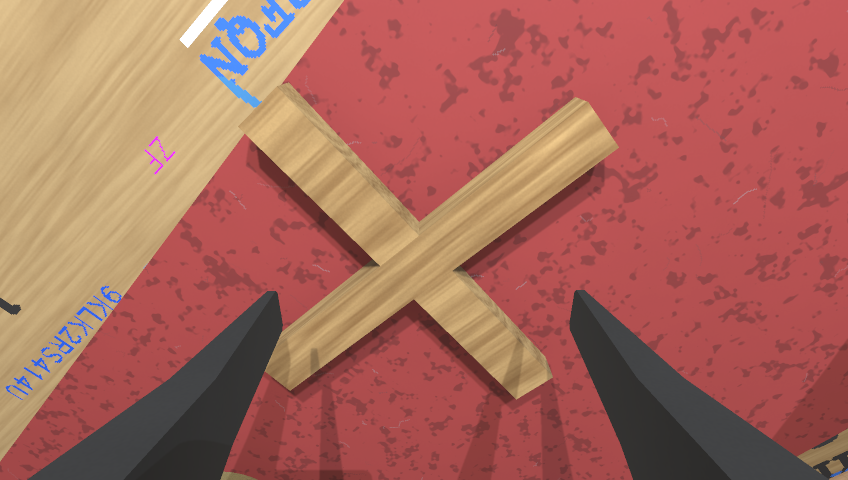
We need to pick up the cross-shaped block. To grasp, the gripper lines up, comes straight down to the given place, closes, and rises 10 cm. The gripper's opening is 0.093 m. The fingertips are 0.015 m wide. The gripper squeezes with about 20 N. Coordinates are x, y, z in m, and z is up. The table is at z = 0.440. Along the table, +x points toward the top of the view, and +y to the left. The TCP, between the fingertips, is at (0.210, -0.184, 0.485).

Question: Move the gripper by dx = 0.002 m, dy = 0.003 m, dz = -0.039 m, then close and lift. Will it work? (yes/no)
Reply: yes

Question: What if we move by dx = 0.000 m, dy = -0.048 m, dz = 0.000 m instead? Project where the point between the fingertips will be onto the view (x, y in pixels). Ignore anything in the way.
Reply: (577, 308)

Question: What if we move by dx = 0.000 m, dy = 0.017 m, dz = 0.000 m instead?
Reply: (372, 308)

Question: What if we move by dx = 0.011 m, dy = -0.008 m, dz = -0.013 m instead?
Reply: (451, 260)
